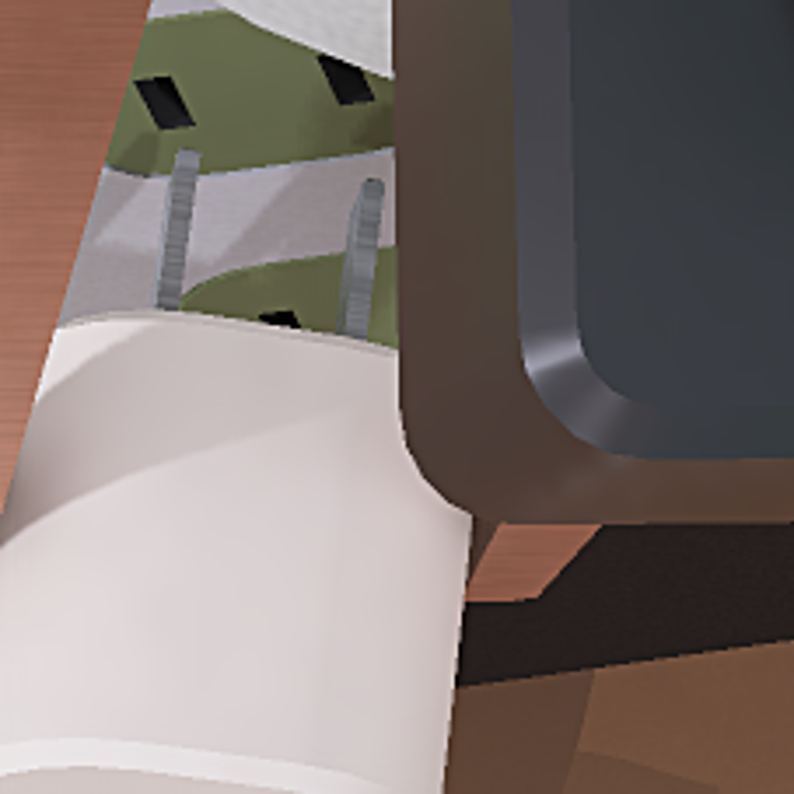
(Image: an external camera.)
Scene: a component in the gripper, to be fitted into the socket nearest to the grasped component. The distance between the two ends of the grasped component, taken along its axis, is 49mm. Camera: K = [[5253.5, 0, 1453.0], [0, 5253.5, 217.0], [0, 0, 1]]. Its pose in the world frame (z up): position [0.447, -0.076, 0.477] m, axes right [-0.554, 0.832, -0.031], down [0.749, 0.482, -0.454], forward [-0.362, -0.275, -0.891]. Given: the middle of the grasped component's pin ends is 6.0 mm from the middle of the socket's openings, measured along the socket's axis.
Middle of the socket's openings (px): (255, 90)
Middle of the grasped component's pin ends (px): (276, 180)
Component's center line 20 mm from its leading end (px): (241, 442)
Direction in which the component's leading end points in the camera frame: [0.02, -0.89, 0.45]
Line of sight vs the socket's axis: 60°
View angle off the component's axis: 64°
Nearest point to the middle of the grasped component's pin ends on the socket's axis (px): (258, 166)
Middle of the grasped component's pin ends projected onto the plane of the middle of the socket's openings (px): (273, 105)
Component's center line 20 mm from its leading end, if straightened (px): (287, 438)
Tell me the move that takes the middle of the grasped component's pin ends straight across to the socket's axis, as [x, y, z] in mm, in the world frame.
[0.5, -0.5, 2.4]
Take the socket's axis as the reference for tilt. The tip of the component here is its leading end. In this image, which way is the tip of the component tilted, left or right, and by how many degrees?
Right, 9 degrees
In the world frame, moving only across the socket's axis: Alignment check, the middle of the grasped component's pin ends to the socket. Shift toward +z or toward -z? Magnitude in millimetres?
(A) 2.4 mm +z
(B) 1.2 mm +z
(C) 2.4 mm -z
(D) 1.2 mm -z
A
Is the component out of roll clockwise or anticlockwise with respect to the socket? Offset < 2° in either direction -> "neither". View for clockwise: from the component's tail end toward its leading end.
Clockwise
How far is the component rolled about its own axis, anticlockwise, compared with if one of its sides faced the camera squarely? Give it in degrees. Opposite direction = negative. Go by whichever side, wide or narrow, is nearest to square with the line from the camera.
-5
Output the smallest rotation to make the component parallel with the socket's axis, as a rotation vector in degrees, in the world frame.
[0, 0, 9]
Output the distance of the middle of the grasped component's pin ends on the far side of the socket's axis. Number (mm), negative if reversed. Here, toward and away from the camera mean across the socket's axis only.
+2.2
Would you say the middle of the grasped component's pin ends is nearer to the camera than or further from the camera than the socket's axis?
Further
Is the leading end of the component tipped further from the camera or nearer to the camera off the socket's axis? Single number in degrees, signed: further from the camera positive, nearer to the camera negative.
-2
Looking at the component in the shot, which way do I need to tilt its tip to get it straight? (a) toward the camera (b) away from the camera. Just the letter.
b
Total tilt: 9°
